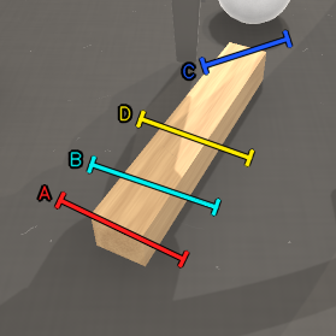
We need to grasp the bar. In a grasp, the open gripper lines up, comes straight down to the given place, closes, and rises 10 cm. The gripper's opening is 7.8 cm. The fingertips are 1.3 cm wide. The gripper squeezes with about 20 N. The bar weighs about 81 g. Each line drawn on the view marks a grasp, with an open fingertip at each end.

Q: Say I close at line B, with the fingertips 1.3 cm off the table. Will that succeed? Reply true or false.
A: true
